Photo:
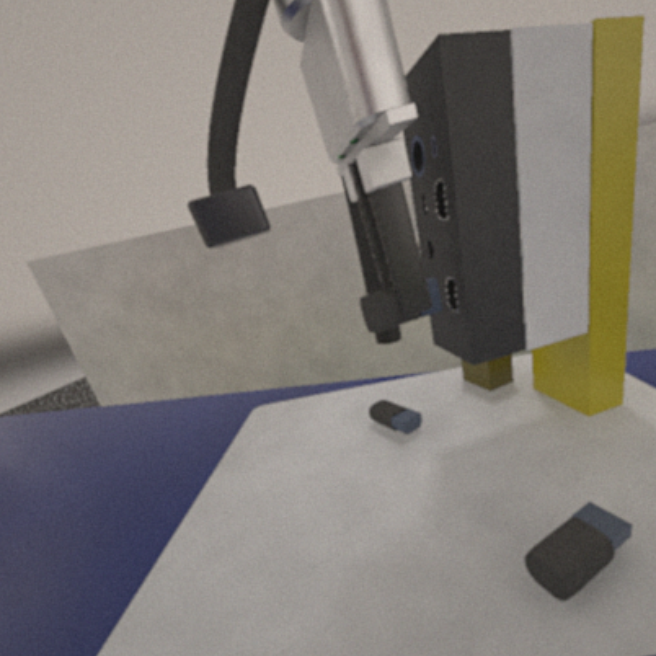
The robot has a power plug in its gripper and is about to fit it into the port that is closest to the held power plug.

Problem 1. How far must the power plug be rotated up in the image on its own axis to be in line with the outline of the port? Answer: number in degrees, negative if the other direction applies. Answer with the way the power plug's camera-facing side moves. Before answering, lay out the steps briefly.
Across its tip, its midline runs from [432, 277] to [438, 309]
Matched to the port, that would run from [432, 277] to [438, 309]
So it's rolled about 0°
Final answer: 0
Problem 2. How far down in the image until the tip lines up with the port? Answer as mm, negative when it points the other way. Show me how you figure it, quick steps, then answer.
Tip at [435, 293], port at [451, 294]
Gap along the axis ≈ 12.0 mm
Pushed straight in, it lands at [451, 290]
Its miss has a component of 4.4 px up in the image
Scale that way ≈ 1.47 px/mm
Offset = 4.4 / 1.47 = 3.0 mm
Final answer: 3.0
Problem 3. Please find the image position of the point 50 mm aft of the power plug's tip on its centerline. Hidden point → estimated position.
[367, 315]
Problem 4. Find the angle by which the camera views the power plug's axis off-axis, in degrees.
65°
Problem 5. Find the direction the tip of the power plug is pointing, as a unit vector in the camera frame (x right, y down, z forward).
[0.91, -0.33, 0.25]
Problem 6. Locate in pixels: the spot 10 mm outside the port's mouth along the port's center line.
[438, 297]
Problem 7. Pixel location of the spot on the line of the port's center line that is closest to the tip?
[436, 298]
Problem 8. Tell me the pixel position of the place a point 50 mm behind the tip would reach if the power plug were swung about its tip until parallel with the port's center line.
[365, 310]
